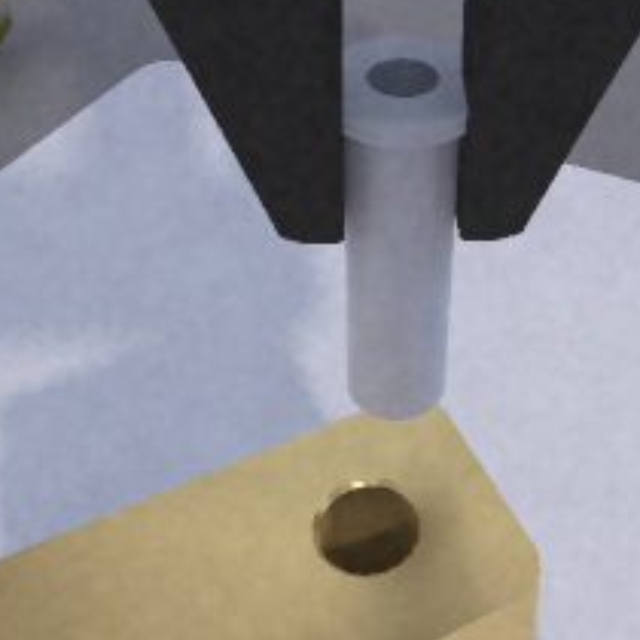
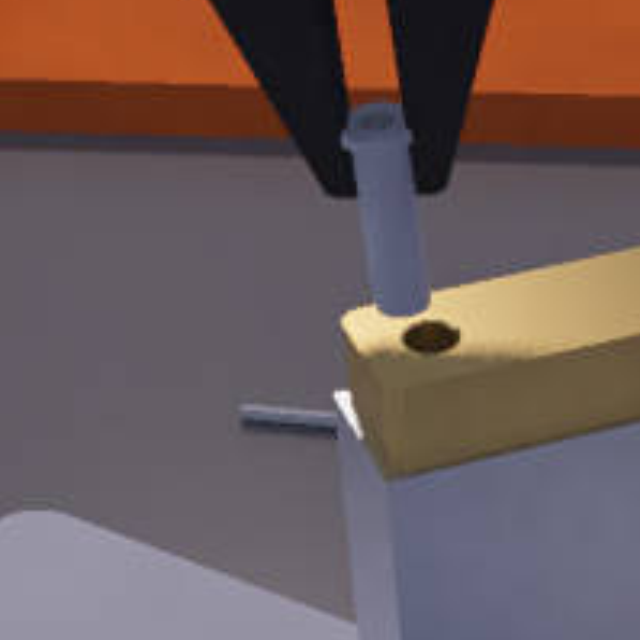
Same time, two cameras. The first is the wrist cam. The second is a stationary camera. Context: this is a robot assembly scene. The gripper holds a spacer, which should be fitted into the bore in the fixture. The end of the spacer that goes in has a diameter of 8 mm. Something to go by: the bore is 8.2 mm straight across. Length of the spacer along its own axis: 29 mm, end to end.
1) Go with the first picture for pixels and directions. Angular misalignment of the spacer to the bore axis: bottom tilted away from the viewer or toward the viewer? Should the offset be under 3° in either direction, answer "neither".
neither
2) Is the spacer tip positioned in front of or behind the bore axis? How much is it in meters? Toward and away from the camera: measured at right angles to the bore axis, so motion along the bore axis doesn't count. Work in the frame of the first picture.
0.0061 m behind
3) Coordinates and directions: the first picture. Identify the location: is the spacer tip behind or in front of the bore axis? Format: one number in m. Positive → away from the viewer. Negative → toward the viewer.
0.0061
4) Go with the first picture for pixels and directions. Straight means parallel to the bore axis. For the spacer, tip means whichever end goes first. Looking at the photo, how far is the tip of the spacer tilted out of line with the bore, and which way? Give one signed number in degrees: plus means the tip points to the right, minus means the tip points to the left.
-3.3°
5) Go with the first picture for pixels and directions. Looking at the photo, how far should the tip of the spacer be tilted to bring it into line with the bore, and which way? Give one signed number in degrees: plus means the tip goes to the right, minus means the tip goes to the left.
3.3°
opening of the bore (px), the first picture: x=368, y=525
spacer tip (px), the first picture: x=396, y=381
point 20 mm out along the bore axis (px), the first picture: x=352, y=348
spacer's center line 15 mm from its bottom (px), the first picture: x=399, y=237
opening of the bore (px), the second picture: x=431, y=336
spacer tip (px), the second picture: x=403, y=303
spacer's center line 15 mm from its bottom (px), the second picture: x=389, y=210
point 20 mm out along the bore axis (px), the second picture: x=422, y=216
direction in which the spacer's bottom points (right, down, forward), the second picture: [0.03, 0.74, 0.67]
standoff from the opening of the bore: 0.0096 m
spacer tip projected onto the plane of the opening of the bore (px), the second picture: x=408, y=360
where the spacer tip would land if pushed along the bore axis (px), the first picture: x=401, y=459
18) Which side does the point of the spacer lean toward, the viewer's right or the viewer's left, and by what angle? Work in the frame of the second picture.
The viewer's right, 3.3°
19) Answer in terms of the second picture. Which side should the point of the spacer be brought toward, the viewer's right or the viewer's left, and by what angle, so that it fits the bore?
The viewer's left, 3.3°
